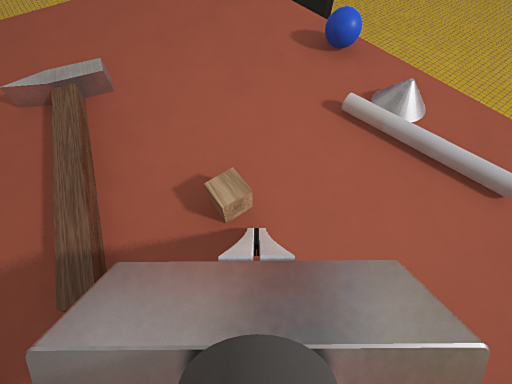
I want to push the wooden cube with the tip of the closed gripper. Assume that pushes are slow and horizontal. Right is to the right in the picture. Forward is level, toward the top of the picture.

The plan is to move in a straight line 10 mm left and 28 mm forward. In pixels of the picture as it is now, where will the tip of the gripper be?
[242, 196]

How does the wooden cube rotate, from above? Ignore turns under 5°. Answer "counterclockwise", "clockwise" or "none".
counterclockwise
